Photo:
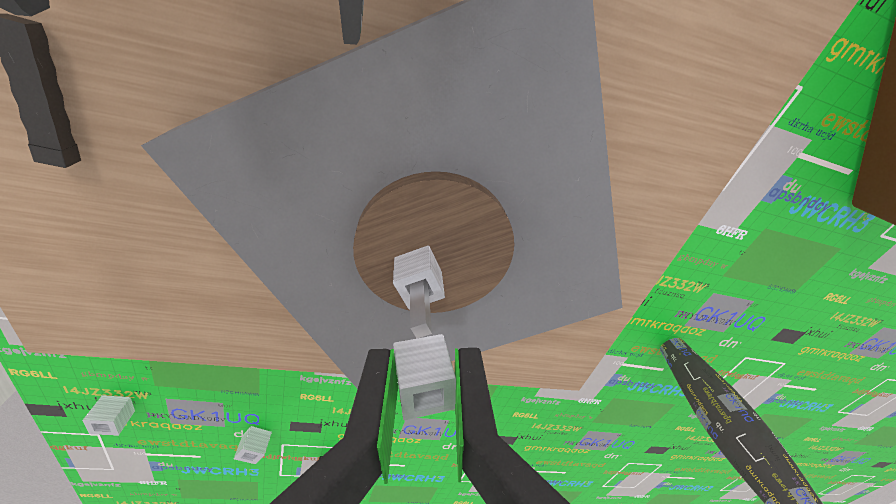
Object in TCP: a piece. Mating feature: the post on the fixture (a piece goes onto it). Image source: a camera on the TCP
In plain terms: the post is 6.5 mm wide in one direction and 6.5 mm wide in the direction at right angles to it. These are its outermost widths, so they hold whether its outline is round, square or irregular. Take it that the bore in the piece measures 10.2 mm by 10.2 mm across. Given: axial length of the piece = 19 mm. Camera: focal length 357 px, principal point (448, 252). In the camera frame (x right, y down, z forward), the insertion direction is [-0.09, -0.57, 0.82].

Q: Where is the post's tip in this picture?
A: (421, 331)

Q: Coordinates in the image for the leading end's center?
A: (419, 354)

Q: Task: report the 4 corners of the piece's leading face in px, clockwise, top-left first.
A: (392, 342), (443, 333), (443, 364), (396, 373)

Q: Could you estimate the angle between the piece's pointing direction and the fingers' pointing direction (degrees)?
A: 12°

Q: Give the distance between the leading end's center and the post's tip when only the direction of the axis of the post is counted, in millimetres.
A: 10.5 mm

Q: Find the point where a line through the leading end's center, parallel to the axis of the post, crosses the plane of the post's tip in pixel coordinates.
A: (418, 332)

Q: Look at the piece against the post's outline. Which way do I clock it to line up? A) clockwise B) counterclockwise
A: B

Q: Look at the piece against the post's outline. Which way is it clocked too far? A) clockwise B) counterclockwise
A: A

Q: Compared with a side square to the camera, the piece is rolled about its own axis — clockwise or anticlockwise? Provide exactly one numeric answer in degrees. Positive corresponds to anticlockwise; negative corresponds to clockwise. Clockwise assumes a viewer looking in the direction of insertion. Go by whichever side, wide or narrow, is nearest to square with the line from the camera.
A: -6

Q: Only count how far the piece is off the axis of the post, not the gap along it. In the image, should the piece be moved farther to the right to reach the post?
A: Yes

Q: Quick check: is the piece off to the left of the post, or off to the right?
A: It's off to the left.

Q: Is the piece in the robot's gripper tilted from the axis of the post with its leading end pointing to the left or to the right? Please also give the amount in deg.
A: left, 8°

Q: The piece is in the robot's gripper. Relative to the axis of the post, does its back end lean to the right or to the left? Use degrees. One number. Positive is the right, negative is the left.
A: 8

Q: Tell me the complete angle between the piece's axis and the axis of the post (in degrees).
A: 8°
